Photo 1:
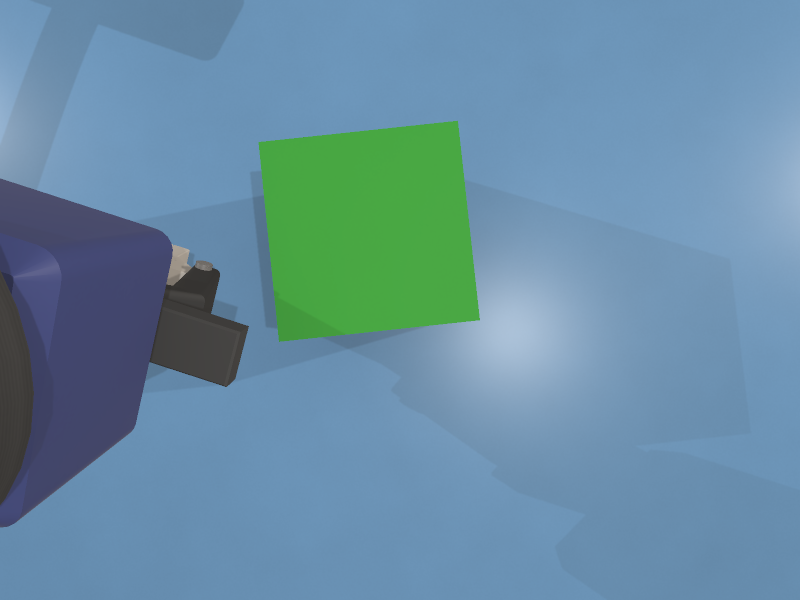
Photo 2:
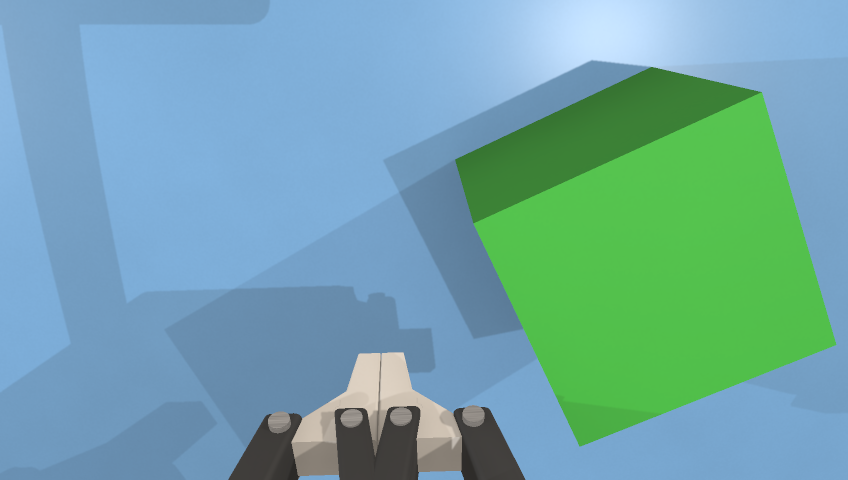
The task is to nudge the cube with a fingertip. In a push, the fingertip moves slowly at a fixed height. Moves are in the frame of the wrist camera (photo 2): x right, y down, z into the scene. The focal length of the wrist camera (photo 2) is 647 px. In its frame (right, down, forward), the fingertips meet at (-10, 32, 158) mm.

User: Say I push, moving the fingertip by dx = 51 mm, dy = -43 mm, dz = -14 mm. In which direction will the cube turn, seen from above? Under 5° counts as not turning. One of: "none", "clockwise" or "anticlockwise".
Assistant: clockwise
